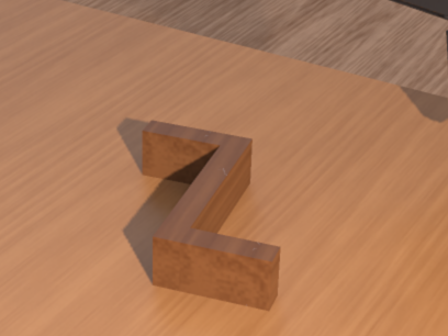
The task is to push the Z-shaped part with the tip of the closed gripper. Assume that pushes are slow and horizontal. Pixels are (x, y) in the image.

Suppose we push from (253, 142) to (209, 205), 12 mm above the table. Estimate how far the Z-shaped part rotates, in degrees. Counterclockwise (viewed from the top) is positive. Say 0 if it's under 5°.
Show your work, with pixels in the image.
In the image, it goes mostly down.
The center of mass is at (205, 207).
The push's line passes through the center of mass.
Pushing down, through the center of mass, slides it with almost no turn.
Answer: 0
